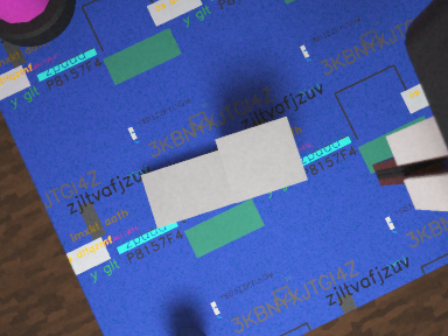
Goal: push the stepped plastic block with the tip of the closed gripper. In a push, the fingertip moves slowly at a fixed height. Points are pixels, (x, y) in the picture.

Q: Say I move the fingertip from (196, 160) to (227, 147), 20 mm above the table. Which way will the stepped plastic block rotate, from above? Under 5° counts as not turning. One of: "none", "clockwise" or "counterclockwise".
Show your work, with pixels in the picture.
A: In the picture, it goes mostly right.
The center of mass is at (247, 168).
The push's line passes above the center of mass.
Pushing right, above the center of mass, turns it clockwise.
Answer: clockwise
